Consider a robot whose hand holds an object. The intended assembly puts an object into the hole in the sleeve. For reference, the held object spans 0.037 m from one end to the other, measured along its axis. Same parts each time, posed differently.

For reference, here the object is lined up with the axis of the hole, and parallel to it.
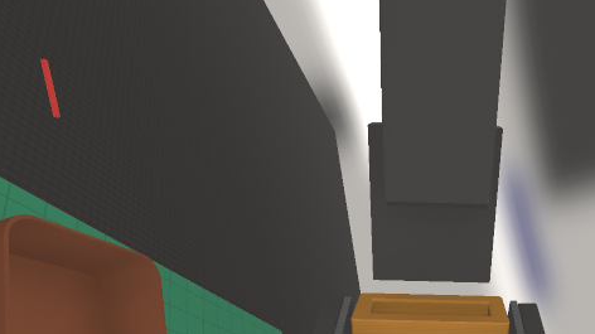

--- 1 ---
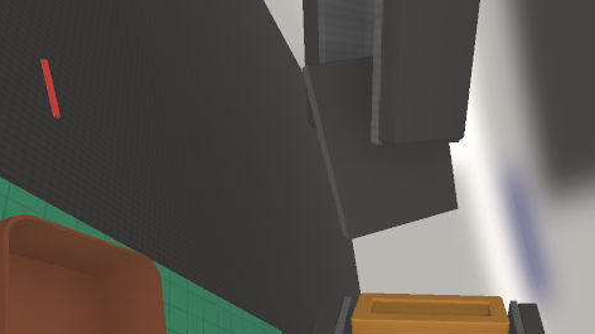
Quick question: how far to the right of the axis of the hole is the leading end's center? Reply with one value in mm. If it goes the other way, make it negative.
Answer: -7.6
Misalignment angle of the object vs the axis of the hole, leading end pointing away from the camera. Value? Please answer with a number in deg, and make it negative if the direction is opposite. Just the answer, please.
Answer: -1
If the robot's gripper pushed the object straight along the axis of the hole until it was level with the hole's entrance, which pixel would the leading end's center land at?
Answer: (402, 301)
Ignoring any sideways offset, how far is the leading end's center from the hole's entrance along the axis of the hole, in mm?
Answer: 22.3 mm

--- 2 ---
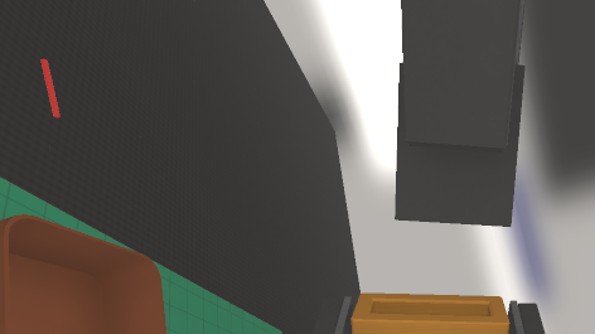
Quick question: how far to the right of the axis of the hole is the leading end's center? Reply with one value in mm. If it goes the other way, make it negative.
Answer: 5.0
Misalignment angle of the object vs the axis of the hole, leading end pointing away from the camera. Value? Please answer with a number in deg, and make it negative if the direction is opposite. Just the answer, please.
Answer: -12
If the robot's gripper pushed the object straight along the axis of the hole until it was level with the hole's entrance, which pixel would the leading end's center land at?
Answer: (449, 297)
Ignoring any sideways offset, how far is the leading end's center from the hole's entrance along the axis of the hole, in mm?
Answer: 21.6 mm

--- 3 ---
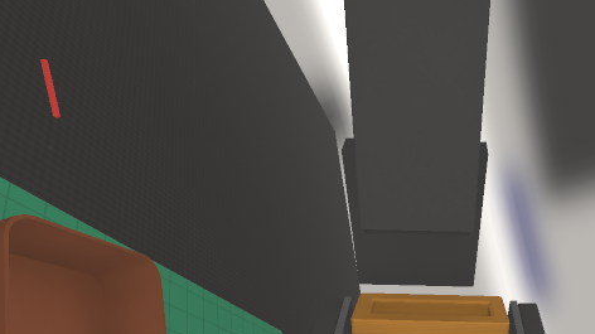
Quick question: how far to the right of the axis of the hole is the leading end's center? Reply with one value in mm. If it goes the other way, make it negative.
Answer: -3.9
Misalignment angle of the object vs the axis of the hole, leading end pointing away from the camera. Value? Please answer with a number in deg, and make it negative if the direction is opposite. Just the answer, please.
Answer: 19
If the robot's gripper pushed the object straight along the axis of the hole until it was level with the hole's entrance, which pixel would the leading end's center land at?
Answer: (416, 303)
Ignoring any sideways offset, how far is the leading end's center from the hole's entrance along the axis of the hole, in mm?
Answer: 7.3 mm

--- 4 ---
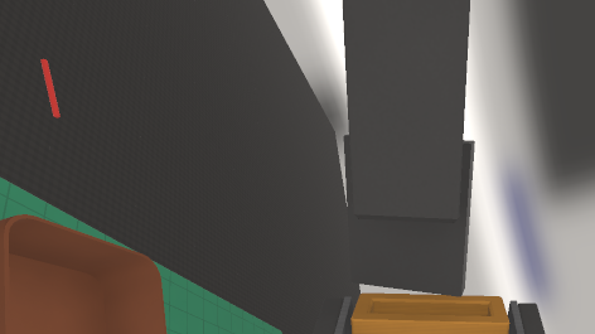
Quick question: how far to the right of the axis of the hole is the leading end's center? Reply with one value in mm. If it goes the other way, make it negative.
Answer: -6.2
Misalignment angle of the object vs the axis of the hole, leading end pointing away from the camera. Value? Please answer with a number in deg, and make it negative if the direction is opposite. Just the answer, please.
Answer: 0
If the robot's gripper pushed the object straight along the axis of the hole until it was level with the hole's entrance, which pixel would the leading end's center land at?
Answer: (407, 304)
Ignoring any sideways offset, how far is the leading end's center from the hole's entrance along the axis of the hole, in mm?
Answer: 5.5 mm

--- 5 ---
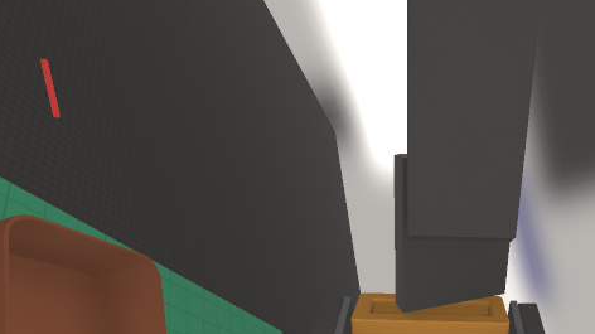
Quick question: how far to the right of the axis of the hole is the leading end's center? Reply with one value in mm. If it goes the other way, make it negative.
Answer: 5.5
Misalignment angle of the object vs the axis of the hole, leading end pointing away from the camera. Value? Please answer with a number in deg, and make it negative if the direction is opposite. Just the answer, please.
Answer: 0
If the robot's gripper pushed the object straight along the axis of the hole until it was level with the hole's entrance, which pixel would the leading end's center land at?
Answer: (451, 307)
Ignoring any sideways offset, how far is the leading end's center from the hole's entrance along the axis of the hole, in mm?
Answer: 2.6 mm

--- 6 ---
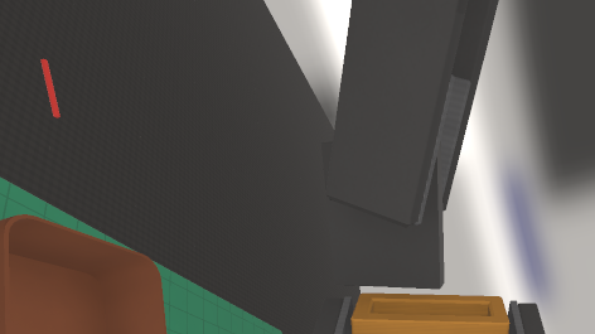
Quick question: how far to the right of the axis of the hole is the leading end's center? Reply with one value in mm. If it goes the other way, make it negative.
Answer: -11.2
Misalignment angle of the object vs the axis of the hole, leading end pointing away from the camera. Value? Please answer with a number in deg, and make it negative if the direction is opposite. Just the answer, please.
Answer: -8
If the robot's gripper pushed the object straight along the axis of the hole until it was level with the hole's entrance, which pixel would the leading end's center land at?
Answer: (389, 297)
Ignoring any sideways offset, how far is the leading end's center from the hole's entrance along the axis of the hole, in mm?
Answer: 4.1 mm

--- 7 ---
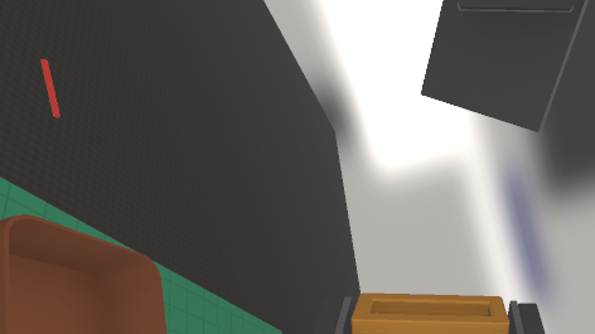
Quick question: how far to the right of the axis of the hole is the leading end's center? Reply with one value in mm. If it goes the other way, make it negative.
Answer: 10.1
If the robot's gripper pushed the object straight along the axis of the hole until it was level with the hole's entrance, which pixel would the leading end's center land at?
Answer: (468, 296)
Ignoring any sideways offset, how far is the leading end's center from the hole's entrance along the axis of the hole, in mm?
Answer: 48.0 mm
